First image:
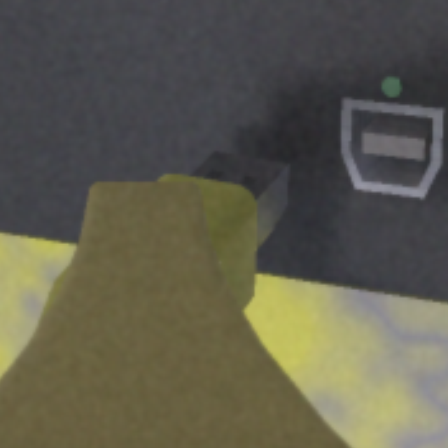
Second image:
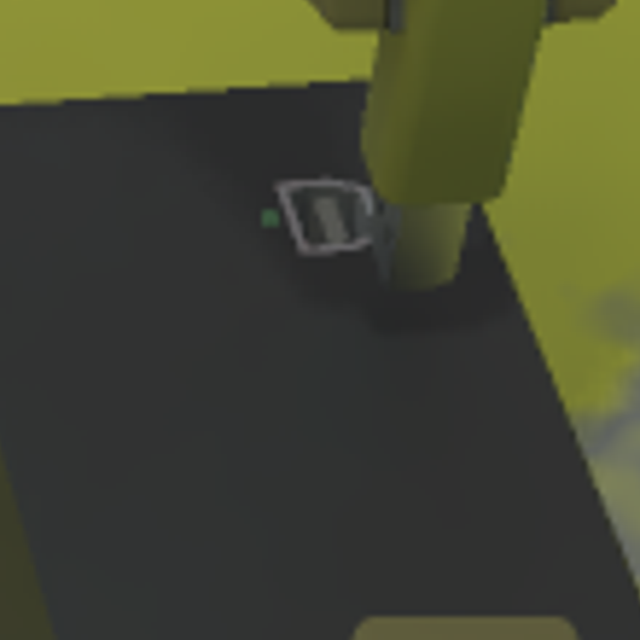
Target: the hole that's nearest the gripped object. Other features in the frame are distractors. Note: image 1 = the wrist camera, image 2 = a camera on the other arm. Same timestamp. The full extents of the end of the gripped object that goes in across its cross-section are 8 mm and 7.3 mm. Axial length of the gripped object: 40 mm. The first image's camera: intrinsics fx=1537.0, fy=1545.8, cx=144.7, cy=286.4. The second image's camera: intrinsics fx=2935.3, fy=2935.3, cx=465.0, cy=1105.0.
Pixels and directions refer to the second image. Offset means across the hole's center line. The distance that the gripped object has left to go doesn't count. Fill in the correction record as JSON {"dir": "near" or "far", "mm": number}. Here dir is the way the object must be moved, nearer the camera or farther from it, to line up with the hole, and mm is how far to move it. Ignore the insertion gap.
{"dir": "far", "mm": 10.3}

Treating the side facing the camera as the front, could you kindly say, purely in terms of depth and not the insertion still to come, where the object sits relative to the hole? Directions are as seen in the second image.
In front of it

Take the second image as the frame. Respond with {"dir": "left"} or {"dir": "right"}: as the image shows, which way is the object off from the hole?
{"dir": "right"}
